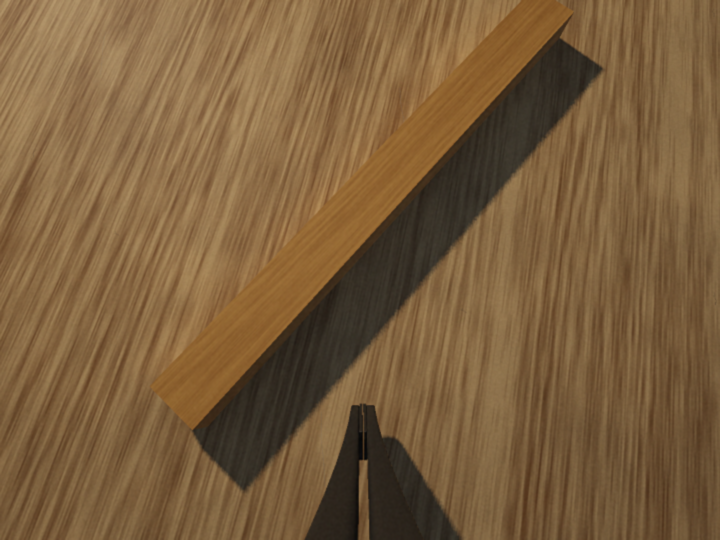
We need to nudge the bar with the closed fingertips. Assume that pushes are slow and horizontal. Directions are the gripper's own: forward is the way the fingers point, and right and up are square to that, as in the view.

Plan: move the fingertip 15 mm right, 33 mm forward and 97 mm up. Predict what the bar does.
It slides along with almost no turn.
